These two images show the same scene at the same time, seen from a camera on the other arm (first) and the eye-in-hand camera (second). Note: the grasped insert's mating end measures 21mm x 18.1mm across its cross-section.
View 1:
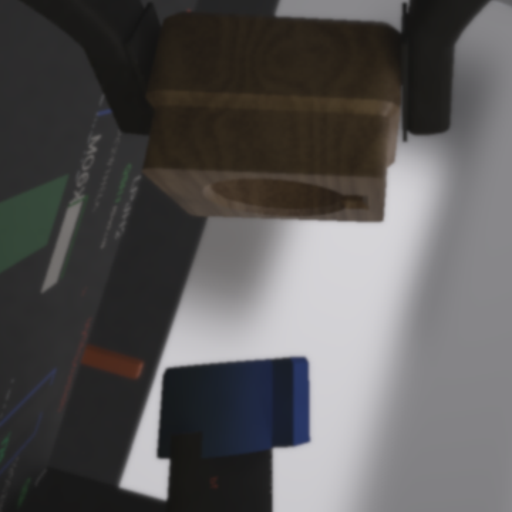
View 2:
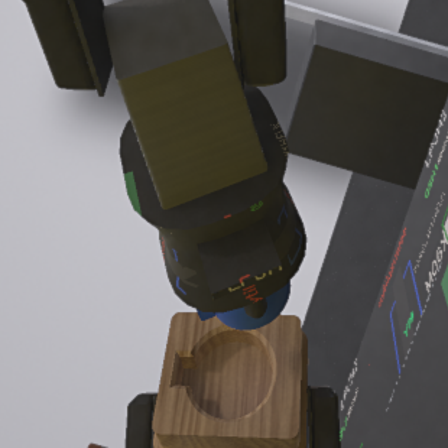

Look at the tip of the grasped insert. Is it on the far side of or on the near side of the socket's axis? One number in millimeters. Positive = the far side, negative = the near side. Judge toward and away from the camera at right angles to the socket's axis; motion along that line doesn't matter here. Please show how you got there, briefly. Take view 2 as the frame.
View 2: leading end at [250, 290], socket at [230, 370]
View 1: leading end at [228, 362], socket at [277, 199]
Let g be the gap along the axis, d the offset away from view 2's camera, and s the offset to the right in view 2
s ≈ 7.5 mm
In view 2 it looks 13.7 mm out along the axis: 0.37 g + 0.93 d - 0.06 s = 13.7
In view 1 it looks 24.0 mm out along the axis: 0.97 g + 0.22 d + 0.1 s = 24.0
Solving: g = 22.6 mm, d = 6.2 mm
=> 6.2
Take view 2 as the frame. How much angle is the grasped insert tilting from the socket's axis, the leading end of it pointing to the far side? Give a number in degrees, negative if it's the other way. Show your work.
If it were straight, the grasped insert would be seen about 27° from end-on
It's seen about 30° from end-on
Its rear end leans 30 - 27 = 3° to the far side, so its leading end points to the near side
=> -3
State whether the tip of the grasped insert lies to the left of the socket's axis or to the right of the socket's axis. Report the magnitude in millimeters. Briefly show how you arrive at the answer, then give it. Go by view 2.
Leading end at [250, 290], socket at [230, 370]
Gap along the axis ≈ 22.5 mm
Pushed straight in, it lands at [257, 335]
Its miss has a component of 32.0 px right
Scale that way ≈ 4.25 px/mm
Offset = 32.0 / 4.25 = 7.5 mm
=> right, 7.5 mm
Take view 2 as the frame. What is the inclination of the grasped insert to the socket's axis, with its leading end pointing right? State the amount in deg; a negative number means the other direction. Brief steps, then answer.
Leading end at [250, 290]
50 mm back along its center line: [201, 144]
If it were straight, that would be at [231, 148]
The difference has a component of 28.6 px left
At about 5.89 px/mm, that's 28.6 / 5.89 = 4.9 mm
Its rear end leans asin(4.9 / 50) = 6° that way, so its leading end points right
=> 6
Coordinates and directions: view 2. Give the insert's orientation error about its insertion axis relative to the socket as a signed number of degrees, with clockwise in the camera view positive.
-22°
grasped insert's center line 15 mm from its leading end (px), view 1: [224, 482]
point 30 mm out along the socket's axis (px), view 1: [250, 425]
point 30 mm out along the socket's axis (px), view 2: [217, 310]
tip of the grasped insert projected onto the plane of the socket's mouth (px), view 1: [249, 210]
